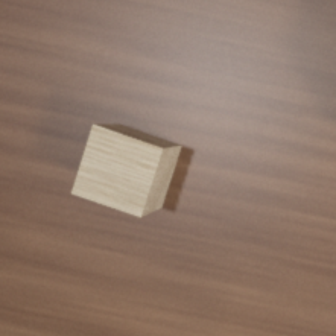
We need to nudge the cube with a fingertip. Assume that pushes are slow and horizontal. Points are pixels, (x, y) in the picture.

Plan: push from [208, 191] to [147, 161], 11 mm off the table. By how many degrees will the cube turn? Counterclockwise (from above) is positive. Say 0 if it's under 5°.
18
